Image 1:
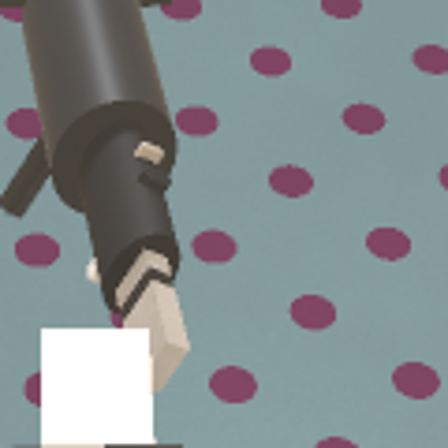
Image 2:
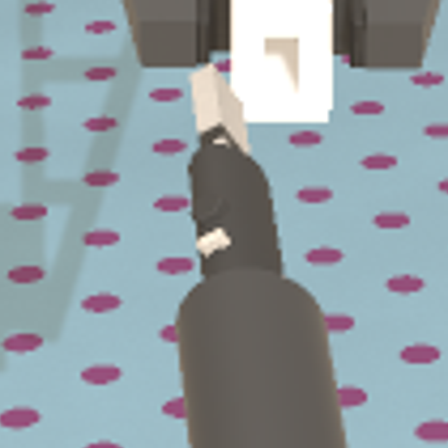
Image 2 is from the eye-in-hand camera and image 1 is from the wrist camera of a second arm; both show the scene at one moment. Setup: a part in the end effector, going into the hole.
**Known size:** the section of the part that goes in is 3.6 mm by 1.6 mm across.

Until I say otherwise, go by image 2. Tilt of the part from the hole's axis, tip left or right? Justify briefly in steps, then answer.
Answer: Tip at (215, 87)
30 mm back along its center line: (263, 415)
If it were straight, that would be at (204, 375)
The difference has a component of 60.5 px right
At about 18.83 px/mm, that's 60.5 / 18.83 = 3.2 mm
Its tail end leans asin(3.2 / 30) = 6° that way, so its tip points left
Answer: left

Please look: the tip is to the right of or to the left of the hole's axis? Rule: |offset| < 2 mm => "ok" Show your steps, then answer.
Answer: Tip at (215, 87), hole at (281, 65)
Gap along the axis ≈ 1.7 mm
Pushed straight in, it lands at (216, 73)
Its miss has a component of 64.4 px left
Scale that way ≈ 16.23 px/mm
Offset = 64.4 / 16.23 = 4.0 mm
Answer: left

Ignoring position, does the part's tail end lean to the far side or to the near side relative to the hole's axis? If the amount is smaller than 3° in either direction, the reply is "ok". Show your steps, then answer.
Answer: Tip at (215, 87)
30 mm back along its center line: (263, 415)
If it were straight, that would be at (204, 375)
The difference has a component of 42.3 px to the far side
At about 14.95 px/mm, that's 42.3 / 14.95 = 2.8 mm
Its tail end leans asin(2.8 / 30) = 5° that way, so its tip points to the near side
Answer: far side

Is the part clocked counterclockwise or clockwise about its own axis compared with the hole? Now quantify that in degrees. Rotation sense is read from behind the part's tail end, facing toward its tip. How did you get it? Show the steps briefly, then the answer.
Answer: Across its tip, its midline runs from (204, 93) to (227, 81)
Matched to the hole, that would run from (202, 87) to (229, 86)
So it's rolled about 31° counterclockwise
Answer: counterclockwise, 31°

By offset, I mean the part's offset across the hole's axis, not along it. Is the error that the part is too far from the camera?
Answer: Yes

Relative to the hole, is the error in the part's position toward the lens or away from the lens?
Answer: Away from the lens
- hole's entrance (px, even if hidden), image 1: (95, 380)
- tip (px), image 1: (163, 367)
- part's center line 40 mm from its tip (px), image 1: (83, 32)
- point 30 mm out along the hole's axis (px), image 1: (89, 75)
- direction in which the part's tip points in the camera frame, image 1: [0.12, 0.55, -0.82]
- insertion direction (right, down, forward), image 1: [0.02, 0.63, -0.77]
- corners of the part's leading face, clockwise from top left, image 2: (189, 73), (212, 61), (241, 100), (219, 112)
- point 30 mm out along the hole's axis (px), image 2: (279, 347)
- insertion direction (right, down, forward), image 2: [-0.01, -0.56, 0.83]
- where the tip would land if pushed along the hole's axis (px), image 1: (164, 387)

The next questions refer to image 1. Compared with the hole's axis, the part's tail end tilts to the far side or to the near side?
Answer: far side

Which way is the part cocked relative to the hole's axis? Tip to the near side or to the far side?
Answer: near side
